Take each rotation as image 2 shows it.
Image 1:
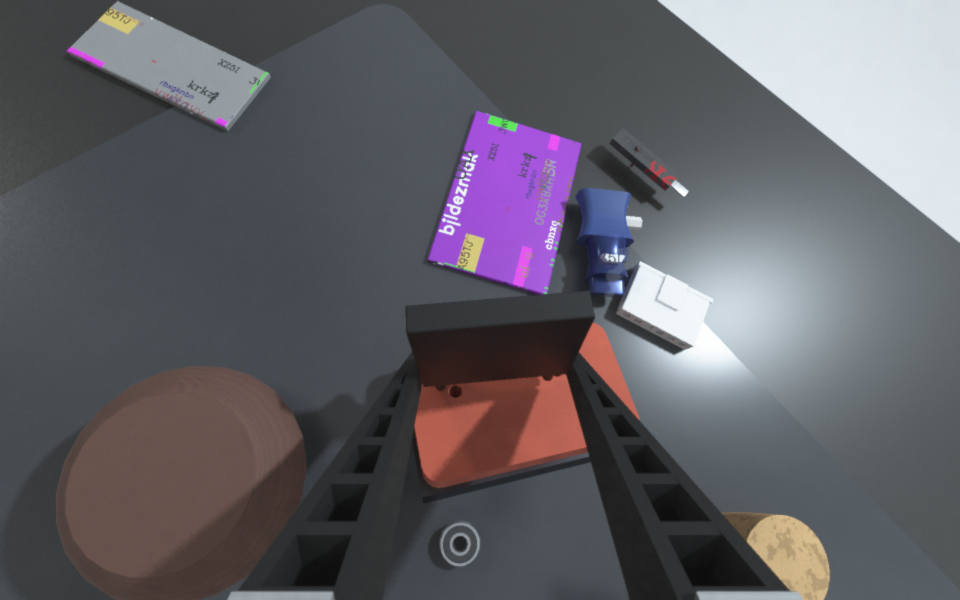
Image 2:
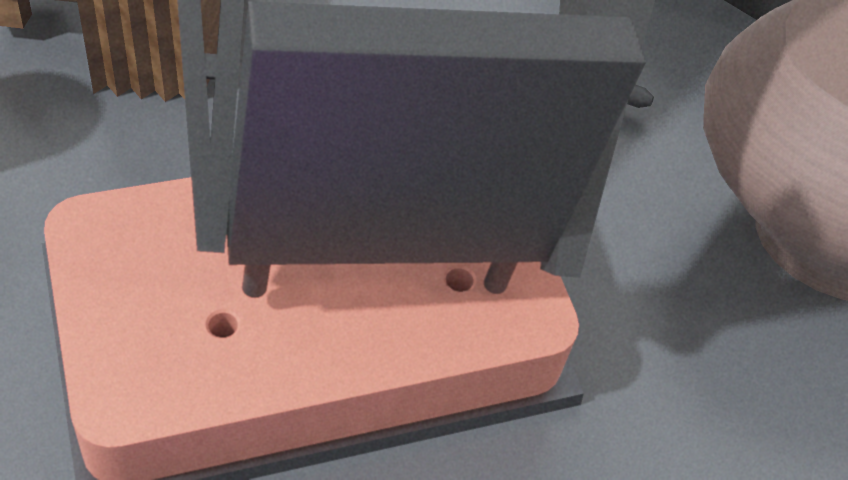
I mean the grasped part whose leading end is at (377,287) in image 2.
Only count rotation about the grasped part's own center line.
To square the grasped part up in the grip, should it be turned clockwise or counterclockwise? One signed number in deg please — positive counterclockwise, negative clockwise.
-5

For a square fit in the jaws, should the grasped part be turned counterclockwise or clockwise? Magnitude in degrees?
clockwise, 5°

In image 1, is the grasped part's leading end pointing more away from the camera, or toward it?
away
